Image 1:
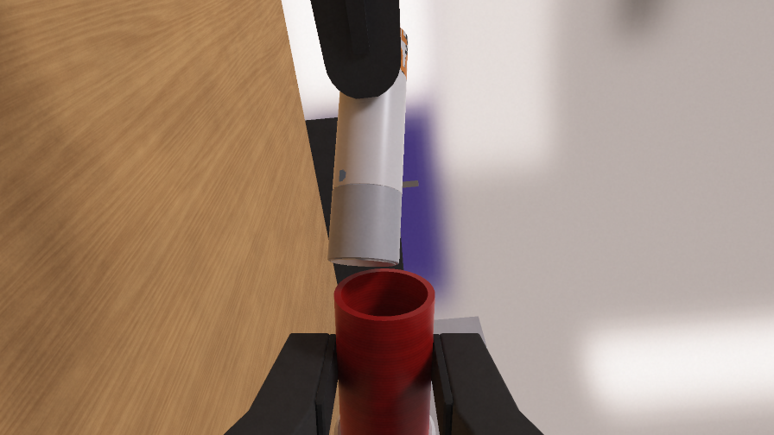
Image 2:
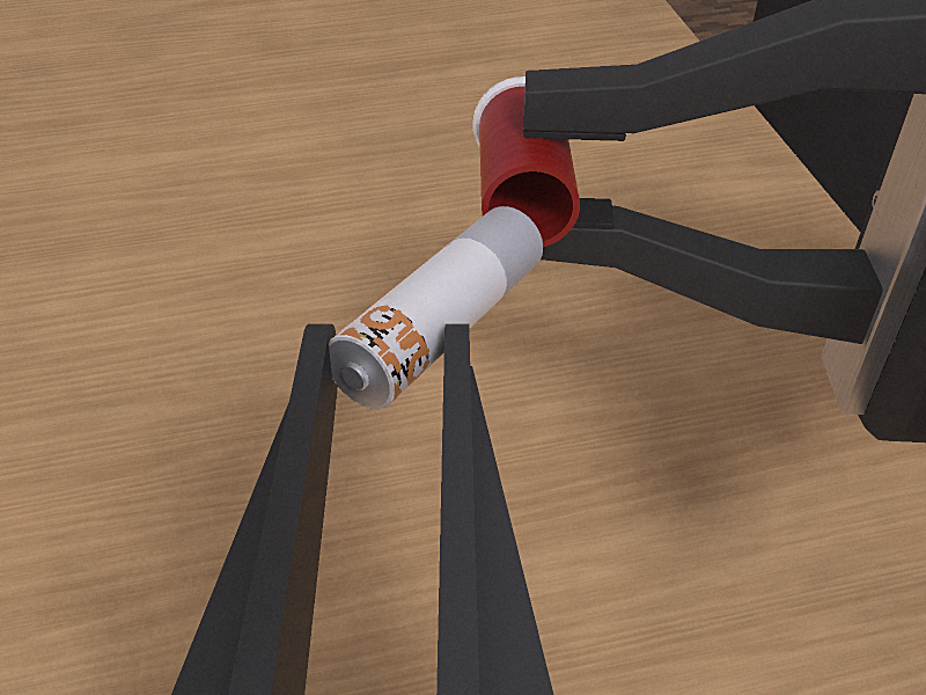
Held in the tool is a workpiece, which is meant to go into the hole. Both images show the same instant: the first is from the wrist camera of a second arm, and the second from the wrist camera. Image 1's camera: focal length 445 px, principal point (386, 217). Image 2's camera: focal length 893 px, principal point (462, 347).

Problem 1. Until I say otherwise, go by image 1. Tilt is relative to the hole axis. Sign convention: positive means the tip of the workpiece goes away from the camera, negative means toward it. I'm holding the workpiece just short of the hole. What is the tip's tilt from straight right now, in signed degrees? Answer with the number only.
-32.6
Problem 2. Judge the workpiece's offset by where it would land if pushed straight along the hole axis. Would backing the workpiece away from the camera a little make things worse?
Yes
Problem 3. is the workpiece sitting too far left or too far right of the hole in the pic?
too far left
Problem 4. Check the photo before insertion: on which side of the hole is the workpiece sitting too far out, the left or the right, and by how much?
The left, 4.1 mm
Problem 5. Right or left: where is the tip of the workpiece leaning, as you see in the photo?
left
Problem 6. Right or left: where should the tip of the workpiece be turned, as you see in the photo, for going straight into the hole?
right
